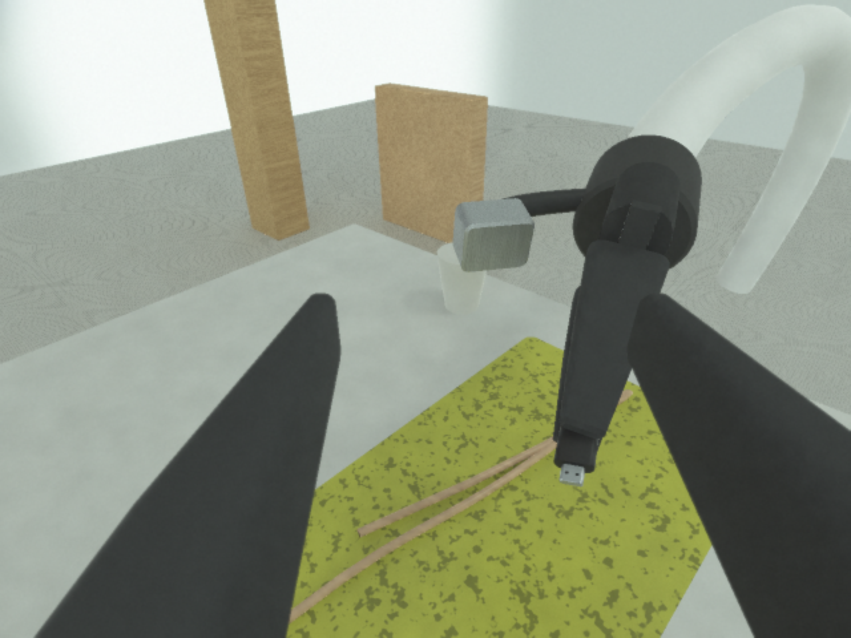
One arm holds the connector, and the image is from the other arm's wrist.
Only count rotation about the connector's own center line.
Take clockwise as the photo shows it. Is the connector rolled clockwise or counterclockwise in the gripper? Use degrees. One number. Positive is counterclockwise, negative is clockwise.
14
